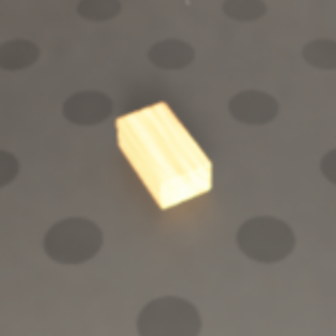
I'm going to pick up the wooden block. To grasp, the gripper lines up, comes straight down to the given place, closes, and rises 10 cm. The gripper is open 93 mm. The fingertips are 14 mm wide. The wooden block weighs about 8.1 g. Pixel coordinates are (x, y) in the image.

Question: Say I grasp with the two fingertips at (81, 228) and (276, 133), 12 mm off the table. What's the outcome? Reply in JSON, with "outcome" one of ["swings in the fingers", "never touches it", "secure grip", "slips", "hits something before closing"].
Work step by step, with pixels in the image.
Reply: Way in: clear.
The fingers overlap it by 4 mm from their tips.
Width at the pads: 22 mm
Once gripped, the pads press on it head-on.
Weight: about 8.1 g
Center of mass: (162, 154), 17 mm horizontally from the middle of where it's gripped
The pads can hold that.
Answer: {"outcome": "secure grip"}
